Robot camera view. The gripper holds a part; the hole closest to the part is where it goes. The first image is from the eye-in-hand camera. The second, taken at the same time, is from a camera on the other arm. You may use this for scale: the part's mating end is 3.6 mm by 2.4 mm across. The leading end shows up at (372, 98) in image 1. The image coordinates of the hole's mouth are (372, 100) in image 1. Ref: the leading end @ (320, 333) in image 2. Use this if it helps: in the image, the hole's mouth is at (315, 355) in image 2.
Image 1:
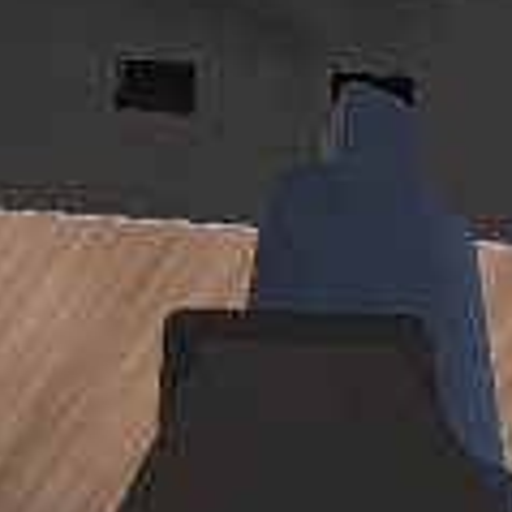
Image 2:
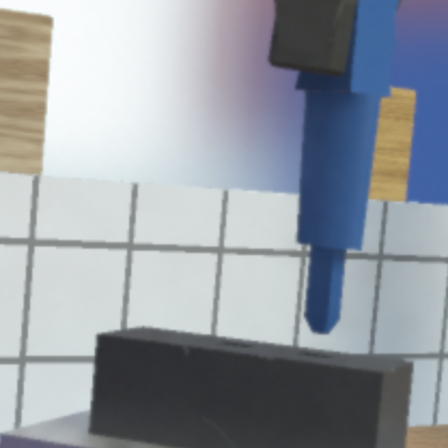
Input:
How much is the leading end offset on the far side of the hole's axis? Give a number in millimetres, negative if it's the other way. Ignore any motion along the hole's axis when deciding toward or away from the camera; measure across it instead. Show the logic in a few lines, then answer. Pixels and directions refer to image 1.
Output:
Image 1: leading end at (372, 98), hole at (372, 100)
Image 2: leading end at (320, 333), hole at (315, 355)
Let g be the gap along the axis, d the offset away from image 1's camera, and s the offset to the right in image 1
s ≈ 0.0 mm
In image 1 it looks -0.1 mm out along the axis: 0.48 g + 0.88 d = -0.1
In image 2 it looks 2.6 mm out along the axis: 0.99 g - 0.11 d - 0.03 s = 2.6
Solving: g = 2.5 mm, d = -1.5 mm
Final answer: -1.5

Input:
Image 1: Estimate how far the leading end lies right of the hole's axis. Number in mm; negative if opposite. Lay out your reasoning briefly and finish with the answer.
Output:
Leading end at (372, 98), hole at (372, 100)
Gap along the axis ≈ 2.5 mm
Pushed straight in, it lands at (372, 72)
Its miss has a component of 0.3 px right
Scale that way ≈ 21.63 px/mm
Offset = 0.3 / 21.63 = 0.0 mm
Final answer: 0.0

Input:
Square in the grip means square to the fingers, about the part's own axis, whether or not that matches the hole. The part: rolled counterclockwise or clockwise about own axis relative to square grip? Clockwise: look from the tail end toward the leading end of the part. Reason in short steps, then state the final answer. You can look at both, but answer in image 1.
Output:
Across its leading end, its midline runs from (355, 92) to (389, 105)
Square in the fingers, that would run from (354, 97) to (390, 99)
So it's rolled about 19° clockwise
Final answer: Clockwise

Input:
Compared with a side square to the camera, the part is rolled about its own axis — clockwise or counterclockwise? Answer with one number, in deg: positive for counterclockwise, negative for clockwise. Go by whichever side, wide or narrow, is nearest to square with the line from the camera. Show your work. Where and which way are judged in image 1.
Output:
Across its leading end, its midline runs from (355, 92) to (389, 105)
Square to the camera, that would run from (354, 98) to (390, 99)
So it's rolled about 21° clockwise
Final answer: -21

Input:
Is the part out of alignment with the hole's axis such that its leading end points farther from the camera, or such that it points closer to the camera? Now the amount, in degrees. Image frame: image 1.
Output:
0°

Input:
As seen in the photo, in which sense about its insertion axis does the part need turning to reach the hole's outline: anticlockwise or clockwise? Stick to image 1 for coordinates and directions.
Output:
anticlockwise

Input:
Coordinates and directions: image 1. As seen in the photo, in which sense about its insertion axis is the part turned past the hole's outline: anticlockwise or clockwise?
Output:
clockwise
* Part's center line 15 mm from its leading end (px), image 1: (369, 287)
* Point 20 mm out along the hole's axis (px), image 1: (368, 357)
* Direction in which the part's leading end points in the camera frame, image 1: [0.10, -0.32, 0.94]
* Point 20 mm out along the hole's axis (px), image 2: (330, 187)
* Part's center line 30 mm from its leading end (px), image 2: (343, 82)
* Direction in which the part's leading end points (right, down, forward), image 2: [-0.08, 0.99, 0.10]
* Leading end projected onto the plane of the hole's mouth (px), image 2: (318, 354)

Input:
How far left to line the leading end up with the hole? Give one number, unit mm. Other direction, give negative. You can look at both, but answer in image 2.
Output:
0.4
